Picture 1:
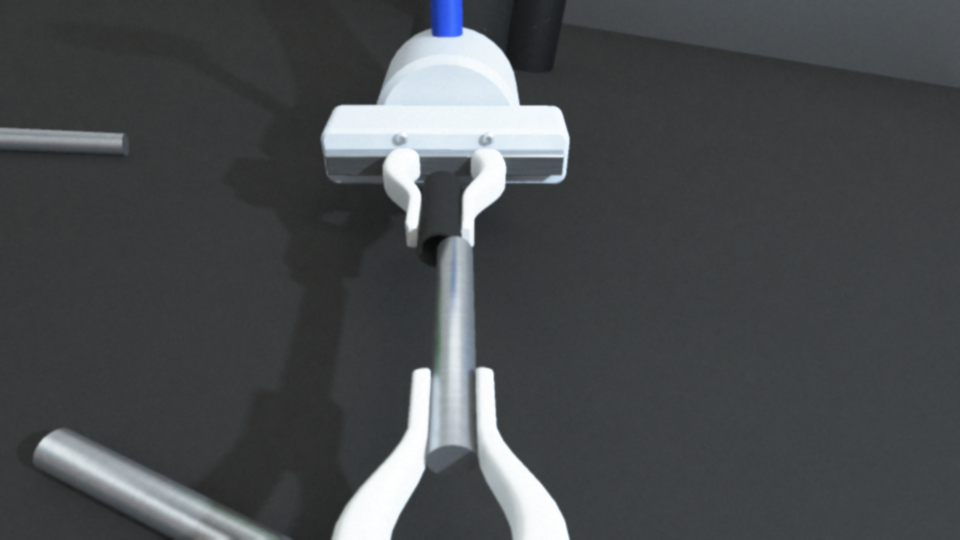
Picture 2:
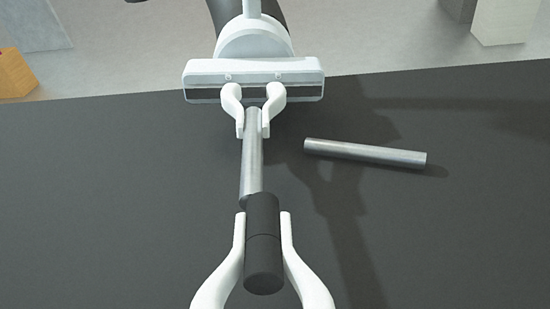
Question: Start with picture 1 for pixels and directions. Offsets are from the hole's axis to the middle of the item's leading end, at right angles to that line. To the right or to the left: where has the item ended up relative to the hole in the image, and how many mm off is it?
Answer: To the right, 5.0 mm

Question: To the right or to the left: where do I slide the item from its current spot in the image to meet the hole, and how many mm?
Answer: To the left, 5.0 mm

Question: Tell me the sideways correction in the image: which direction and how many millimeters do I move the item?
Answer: Left, 5.0 mm
